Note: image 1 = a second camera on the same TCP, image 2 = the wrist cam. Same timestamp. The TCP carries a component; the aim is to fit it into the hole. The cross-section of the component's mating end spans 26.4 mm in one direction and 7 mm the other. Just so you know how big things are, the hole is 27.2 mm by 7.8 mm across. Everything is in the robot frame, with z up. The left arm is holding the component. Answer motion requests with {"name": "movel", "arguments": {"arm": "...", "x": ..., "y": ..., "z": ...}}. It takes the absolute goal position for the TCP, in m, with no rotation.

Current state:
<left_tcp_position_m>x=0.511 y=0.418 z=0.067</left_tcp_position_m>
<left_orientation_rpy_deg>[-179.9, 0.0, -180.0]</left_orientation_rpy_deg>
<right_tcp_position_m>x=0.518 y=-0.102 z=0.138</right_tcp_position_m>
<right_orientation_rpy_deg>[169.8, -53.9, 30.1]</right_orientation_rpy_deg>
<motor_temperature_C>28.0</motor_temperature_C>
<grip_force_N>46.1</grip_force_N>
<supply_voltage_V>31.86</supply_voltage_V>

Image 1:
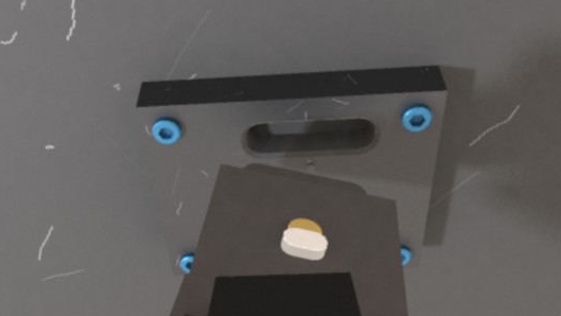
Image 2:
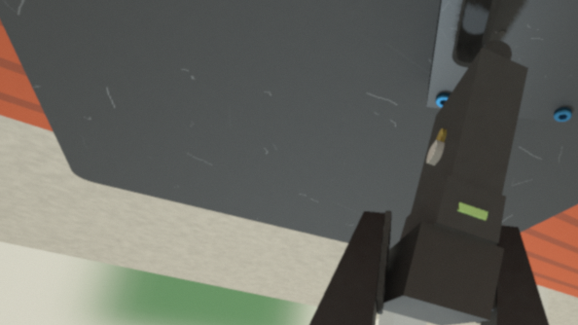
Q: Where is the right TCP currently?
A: x=0.518 y=-0.102 z=0.138
